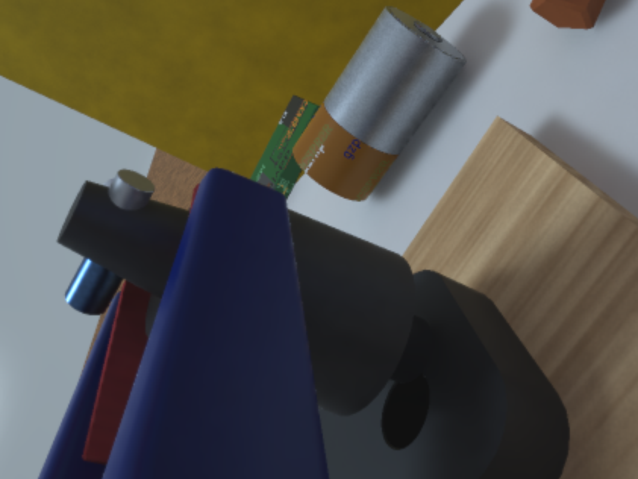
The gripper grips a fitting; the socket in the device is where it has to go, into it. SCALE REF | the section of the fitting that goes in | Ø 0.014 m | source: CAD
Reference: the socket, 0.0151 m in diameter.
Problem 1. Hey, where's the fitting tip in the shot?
x=412, y=351
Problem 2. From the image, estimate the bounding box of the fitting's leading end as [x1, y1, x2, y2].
[393, 320, 432, 382]
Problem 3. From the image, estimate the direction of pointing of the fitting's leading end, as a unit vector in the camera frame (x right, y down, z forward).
[0.84, 0.41, 0.35]
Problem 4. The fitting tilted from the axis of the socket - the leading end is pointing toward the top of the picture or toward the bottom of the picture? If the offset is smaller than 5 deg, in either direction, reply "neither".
neither
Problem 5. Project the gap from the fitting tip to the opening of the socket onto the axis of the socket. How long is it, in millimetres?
0.2 mm
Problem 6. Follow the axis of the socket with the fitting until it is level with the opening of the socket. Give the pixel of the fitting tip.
x=413, y=351
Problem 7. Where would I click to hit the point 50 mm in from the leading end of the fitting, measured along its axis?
x=195, y=261
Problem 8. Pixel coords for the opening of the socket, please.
x=404, y=408
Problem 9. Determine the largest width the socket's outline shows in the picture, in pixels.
78 px
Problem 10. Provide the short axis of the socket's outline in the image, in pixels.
42 px
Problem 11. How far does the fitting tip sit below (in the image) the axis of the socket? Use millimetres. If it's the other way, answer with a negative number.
-11.3
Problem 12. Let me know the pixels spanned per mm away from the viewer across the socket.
2.8
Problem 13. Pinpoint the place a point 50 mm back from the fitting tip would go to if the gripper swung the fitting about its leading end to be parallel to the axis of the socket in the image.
x=195, y=261
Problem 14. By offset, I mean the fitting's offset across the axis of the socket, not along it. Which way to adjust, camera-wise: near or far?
Near.
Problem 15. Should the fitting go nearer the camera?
Yes
